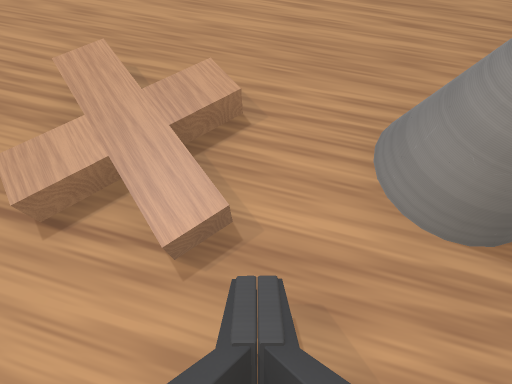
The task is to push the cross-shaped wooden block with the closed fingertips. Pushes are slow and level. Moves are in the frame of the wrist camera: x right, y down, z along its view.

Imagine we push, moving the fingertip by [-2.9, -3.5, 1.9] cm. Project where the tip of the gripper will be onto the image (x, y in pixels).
[184, 196]

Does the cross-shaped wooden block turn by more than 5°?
No
